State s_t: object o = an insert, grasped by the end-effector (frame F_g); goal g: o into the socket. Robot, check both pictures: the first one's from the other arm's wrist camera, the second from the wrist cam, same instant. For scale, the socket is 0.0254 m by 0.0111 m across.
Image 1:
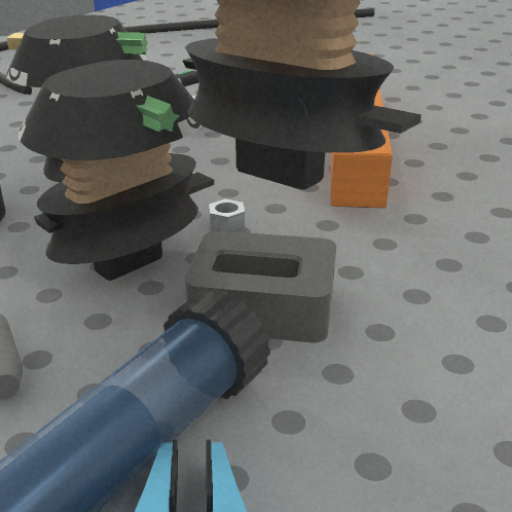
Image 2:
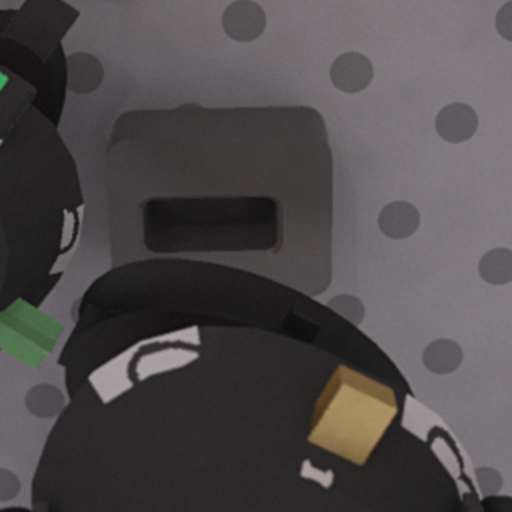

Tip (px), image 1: (278, 175)
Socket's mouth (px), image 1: (255, 263)
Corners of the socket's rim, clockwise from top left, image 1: (217, 250), (300, 256), (296, 276), (210, 269)
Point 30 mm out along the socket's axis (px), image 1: (256, 169)
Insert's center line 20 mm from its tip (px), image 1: (280, 100)
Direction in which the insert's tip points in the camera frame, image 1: [0.03, 0.86, 0.51]
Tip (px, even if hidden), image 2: (249, 330)
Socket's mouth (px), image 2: (210, 227)
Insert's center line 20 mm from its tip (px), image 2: (252, 393)
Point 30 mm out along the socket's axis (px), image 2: (208, 306)
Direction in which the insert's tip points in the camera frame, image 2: [0.00, -0.27, 0.96]
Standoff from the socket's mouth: 30.7 mm
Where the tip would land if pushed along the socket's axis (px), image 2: (246, 246)
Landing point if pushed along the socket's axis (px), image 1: (276, 272)
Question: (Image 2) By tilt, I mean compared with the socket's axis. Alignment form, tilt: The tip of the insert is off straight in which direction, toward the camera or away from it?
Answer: The tip is off straight by 2° away from the camera.
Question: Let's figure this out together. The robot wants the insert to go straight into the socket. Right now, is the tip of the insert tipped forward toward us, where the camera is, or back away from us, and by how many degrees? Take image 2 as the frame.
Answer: Back away from us, 2 degrees.
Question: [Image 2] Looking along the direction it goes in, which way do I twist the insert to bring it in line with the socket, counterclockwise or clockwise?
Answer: Twist it 29° counterclockwise.
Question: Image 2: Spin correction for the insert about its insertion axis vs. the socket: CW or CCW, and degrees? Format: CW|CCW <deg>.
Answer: CCW 29
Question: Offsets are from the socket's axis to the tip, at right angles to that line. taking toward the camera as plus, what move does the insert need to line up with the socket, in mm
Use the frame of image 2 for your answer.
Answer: +4.1 mm
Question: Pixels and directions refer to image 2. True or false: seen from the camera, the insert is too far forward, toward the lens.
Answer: False
